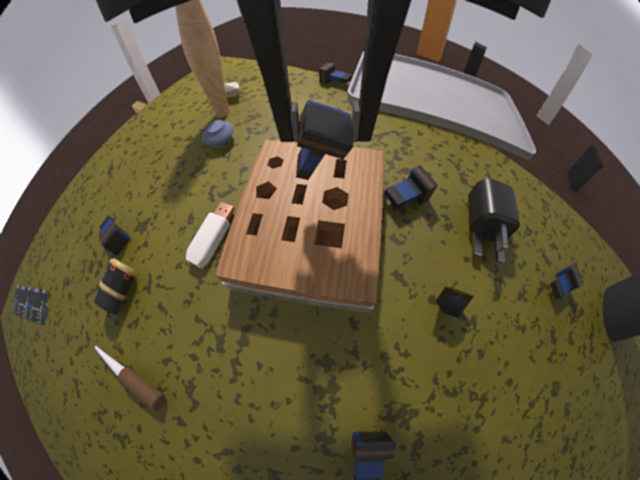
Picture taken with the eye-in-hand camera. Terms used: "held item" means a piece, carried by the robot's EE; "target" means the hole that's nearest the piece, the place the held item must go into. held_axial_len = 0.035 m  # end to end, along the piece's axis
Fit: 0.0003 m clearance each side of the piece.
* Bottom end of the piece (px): [302, 167]
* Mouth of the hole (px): [299, 193]
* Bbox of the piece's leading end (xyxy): [295, 155, 309, 180]
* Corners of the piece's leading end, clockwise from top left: [297, 155], [309, 158], [308, 180], [295, 177]
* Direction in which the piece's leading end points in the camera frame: [-0.39, 0.33, 0.86]
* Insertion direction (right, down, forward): [0.01, 0.42, 0.91]
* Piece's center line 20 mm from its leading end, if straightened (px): [299, 138]
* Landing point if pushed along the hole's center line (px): [306, 197]
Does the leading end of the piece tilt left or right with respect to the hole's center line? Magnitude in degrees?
23 deg left
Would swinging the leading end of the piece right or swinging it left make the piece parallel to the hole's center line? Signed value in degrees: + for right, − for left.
23
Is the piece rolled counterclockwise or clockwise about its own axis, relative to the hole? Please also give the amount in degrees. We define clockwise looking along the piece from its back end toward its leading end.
9 deg counterclockwise
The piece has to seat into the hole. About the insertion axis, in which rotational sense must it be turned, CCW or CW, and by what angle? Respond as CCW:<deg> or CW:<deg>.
CW:9
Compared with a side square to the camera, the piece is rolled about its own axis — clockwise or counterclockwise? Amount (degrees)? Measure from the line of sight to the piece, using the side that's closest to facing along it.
20 deg counterclockwise
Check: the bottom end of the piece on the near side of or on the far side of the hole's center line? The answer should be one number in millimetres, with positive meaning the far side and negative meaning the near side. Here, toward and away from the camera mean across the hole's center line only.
-3.7
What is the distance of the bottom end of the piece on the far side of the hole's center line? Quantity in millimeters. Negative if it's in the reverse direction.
-3.7
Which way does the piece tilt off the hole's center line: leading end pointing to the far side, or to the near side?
Far side
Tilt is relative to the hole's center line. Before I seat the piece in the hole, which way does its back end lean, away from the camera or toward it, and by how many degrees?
Toward the camera, by 7 degrees.
